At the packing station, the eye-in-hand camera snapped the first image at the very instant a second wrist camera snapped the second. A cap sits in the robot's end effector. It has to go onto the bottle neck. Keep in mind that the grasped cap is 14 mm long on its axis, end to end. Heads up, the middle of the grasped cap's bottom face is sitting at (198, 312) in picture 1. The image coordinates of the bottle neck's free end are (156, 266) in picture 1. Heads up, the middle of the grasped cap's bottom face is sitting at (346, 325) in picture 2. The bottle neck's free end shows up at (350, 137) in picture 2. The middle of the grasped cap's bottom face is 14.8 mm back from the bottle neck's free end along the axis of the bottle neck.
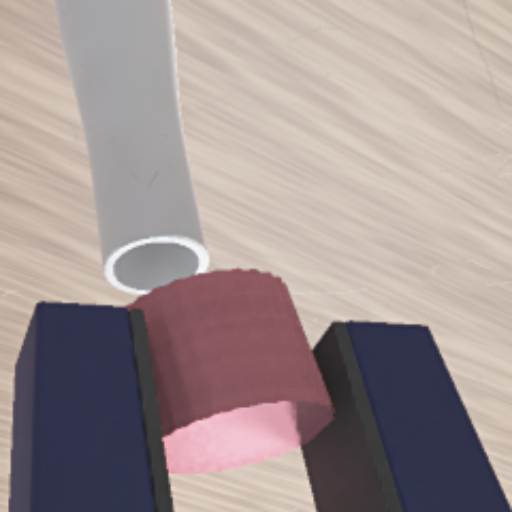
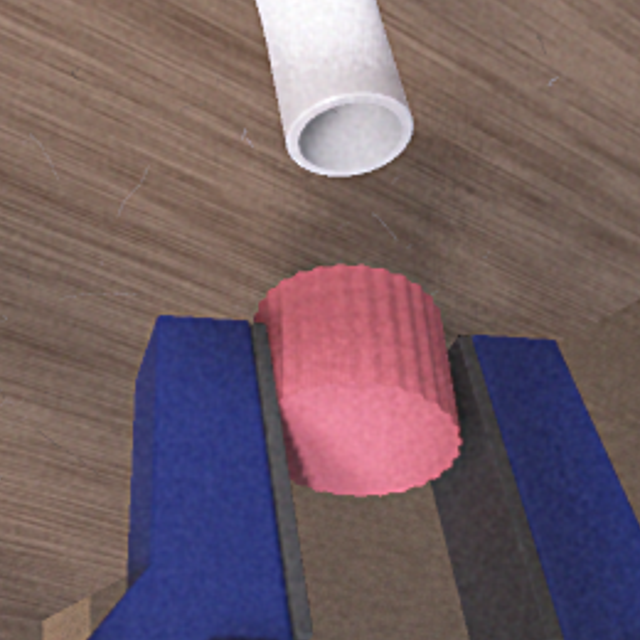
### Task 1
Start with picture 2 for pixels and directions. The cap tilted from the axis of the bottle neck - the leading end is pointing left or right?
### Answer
right
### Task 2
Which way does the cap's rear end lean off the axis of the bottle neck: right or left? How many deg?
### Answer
left, 5.9°
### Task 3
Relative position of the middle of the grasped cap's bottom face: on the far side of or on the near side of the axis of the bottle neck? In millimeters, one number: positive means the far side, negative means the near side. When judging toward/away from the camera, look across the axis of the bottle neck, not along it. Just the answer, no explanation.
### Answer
+12.5
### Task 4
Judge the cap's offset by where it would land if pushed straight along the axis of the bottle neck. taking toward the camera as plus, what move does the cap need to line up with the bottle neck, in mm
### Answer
+12.5 mm
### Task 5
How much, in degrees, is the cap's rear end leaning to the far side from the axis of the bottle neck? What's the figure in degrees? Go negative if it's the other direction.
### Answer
-8.1
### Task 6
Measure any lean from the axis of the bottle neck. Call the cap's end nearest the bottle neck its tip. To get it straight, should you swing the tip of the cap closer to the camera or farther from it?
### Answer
closer
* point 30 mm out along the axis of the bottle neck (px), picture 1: (195, 504)
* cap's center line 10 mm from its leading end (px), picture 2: (352, 407)
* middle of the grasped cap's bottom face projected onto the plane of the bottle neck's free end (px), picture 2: (322, 213)
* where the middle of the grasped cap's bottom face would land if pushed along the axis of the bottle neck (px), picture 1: (177, 203)
